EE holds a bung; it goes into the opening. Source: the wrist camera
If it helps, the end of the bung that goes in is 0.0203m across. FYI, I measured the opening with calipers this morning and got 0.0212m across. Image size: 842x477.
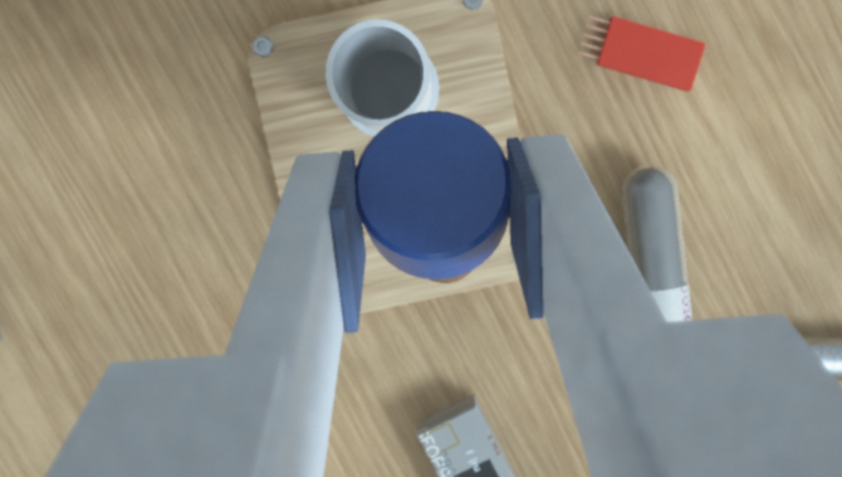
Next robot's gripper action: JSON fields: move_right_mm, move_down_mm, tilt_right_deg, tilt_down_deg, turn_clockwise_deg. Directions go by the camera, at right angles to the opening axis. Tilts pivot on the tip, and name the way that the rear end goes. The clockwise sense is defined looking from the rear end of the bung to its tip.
{"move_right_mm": -15.6, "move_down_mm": -39.9, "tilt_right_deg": 3, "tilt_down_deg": 21, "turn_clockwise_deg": 0}
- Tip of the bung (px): (445, 248)
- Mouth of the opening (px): (377, 73)
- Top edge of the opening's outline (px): (377, 26)
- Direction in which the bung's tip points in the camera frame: [0.08, 0.24, 0.97]
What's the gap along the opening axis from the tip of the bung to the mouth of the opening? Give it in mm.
Unclear from nearly end-on: probably 0 to 12 mm. A look from the side would settle it.
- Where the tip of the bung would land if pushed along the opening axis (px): (444, 245)
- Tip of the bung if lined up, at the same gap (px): (375, 70)
